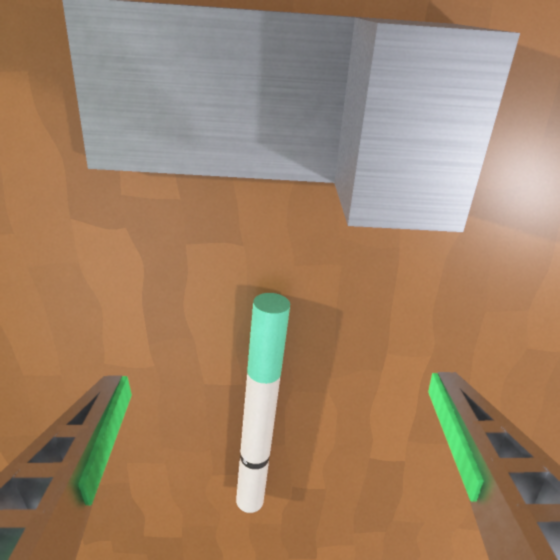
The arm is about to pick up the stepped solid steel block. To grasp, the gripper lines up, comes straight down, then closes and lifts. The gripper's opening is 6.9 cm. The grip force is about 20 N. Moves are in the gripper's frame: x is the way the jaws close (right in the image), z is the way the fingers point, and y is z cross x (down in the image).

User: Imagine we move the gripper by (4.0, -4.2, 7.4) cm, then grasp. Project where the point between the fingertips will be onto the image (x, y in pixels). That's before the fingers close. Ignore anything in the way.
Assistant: (404, 121)

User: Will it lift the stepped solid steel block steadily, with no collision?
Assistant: Yes.

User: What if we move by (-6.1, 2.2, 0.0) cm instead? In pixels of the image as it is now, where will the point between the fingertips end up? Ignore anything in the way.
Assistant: (39, 451)

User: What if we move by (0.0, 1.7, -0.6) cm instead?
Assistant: (280, 453)

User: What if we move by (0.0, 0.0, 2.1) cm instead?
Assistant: (279, 329)

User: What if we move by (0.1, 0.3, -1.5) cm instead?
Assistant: (284, 444)

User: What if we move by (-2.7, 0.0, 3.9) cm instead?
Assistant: (188, 295)

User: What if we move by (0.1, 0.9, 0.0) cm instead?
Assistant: (283, 410)
